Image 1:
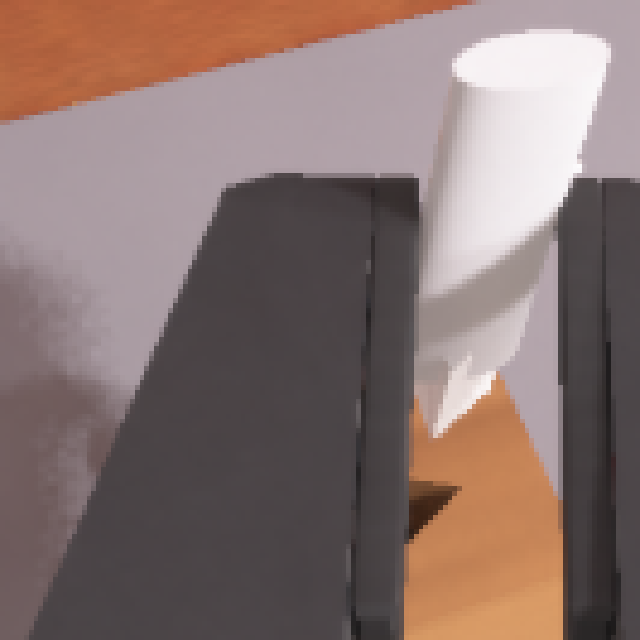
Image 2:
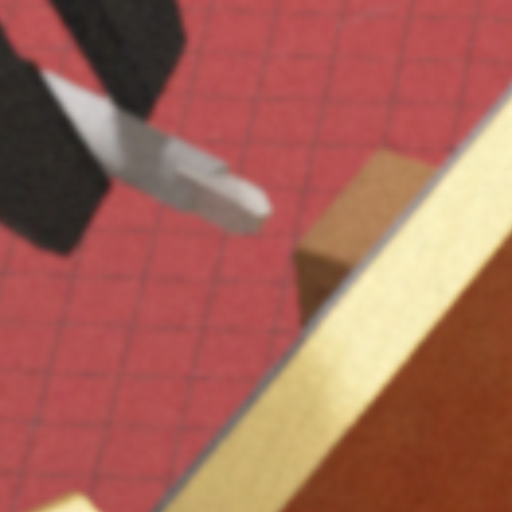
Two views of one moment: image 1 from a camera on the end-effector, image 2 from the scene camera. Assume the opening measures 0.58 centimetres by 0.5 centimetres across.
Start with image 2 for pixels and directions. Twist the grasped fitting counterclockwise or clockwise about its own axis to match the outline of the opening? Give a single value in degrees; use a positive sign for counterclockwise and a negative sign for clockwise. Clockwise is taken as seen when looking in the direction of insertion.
+2

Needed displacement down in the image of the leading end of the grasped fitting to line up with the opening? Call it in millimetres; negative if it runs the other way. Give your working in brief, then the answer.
Leading end at [263, 218], opening at [344, 259]
Gap along the axis ≈ 10.6 mm
Pushed straight in, it lands at [349, 248]
Its miss has a component of 12.4 px up in the image
Scale that way ≈ 9.54 px/mm
Offset = 12.4 / 9.54 = 1.3 mm
Final answer: +1.3

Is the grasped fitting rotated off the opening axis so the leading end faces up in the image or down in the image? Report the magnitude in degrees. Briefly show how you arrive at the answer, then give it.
Leading end at [263, 218]
20 mm back along its center line: [117, 143]
If it were straight, that would be at [103, 165]
The difference has a component of 24.6 px up in the image
At about 9.33 px/mm, that's 24.6 / 9.33 = 2.6 mm
Its back end leans asin(2.6 / 20) = 7° that way, so its leading end points down in the image
Final answer: down, 7°

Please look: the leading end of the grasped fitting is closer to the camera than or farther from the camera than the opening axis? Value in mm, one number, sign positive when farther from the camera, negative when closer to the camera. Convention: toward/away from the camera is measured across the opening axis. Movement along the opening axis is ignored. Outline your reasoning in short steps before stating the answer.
Image 2: leading end at [263, 218], opening at [344, 259]
Image 1: leading end at [436, 421], opening at [417, 501]
Let g be the gap along the axis, d the offset away from image 2's camera, and s the offset downward in image 2
s ≈ -1.3 mm
In image 2 it looks 9.4 mm out along the axis: 0.91 g - 0.42 d = 9.4
In image 1 it looks 5.1 mm out along the axis: 0.48 g + 0.8 d + 0.36 s = 5.1
Solving: g = 10.6 mm, d = 0.6 mm
Final answer: +0.6

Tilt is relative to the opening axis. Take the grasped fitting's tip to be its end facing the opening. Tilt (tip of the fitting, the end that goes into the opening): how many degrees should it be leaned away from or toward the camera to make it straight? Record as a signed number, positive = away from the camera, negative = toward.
3°

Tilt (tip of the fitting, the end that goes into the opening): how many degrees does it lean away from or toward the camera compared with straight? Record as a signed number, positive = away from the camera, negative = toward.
-3°
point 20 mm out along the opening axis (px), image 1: [412, 338]
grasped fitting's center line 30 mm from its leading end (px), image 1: [517, 117]
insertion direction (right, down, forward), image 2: [0.89, 0.26, -0.39]
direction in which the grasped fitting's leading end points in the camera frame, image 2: [0.82, 0.37, -0.44]
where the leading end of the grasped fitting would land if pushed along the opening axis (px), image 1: [437, 502]

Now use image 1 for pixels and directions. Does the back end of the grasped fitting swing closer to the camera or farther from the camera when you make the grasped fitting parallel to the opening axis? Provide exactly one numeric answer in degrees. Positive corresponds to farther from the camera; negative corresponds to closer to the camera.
+1

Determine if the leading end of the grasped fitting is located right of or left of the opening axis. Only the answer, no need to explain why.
right
